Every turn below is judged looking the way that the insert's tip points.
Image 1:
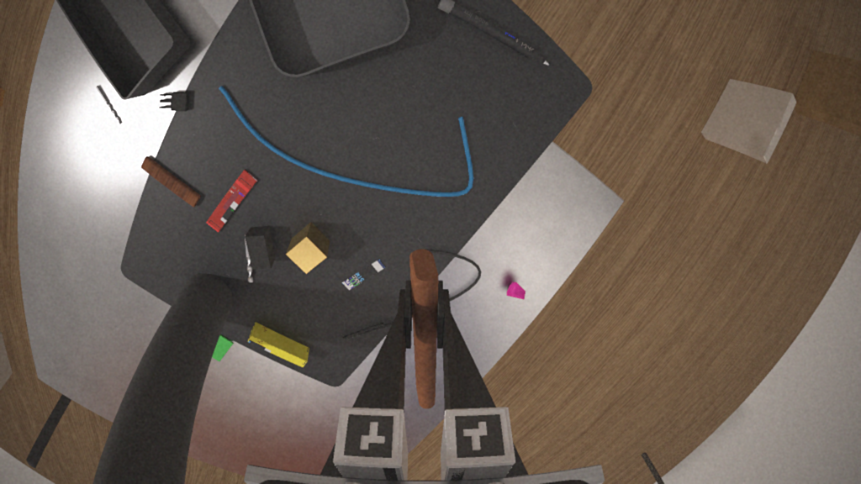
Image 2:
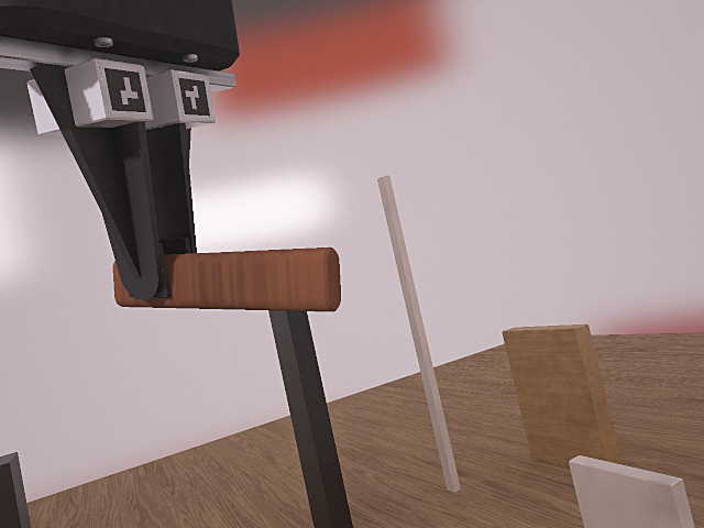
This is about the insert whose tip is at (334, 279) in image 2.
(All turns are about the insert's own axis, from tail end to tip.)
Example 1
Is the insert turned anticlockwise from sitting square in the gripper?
yes
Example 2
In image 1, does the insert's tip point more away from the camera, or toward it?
away
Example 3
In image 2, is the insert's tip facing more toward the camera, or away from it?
toward
